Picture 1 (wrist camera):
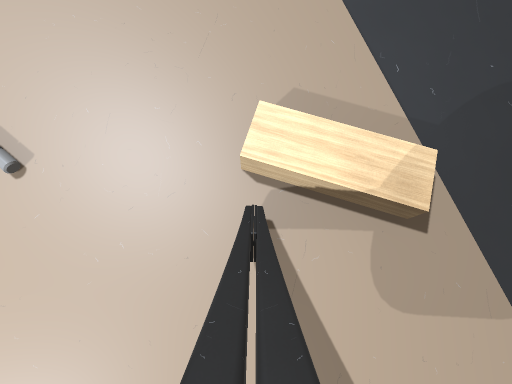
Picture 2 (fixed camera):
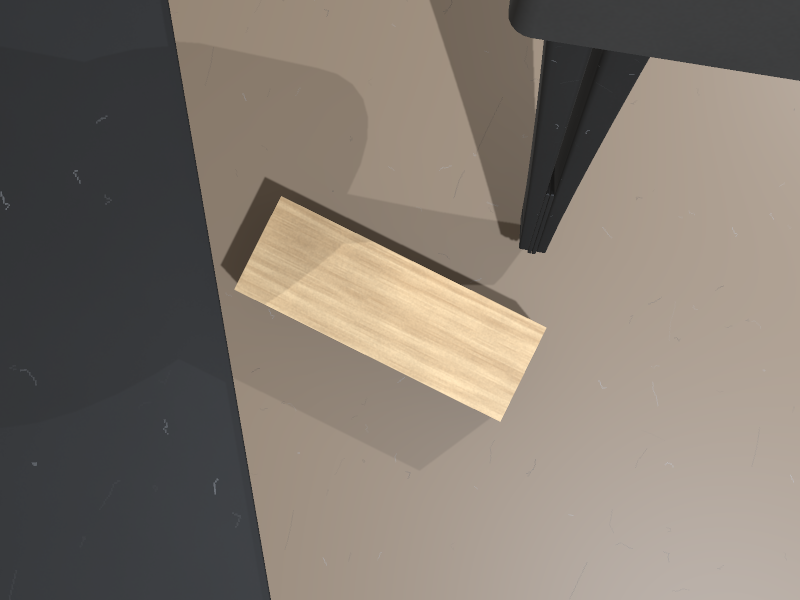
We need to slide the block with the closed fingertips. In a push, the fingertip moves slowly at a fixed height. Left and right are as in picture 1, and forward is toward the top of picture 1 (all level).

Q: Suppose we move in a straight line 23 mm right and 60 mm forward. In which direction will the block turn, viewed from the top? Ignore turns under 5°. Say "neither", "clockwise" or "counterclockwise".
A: clockwise

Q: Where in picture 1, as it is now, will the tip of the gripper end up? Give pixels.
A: [291, 120]

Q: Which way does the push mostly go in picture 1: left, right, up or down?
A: up

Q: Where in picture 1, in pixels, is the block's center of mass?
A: [334, 160]
